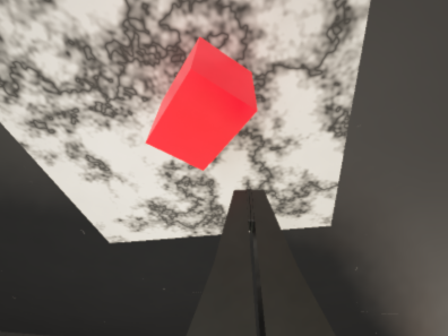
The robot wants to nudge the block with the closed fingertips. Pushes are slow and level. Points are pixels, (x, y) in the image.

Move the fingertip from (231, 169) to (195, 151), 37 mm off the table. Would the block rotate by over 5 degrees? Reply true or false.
true

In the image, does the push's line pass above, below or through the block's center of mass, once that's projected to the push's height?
Below it

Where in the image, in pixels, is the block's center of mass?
(201, 105)

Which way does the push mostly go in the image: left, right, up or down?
left
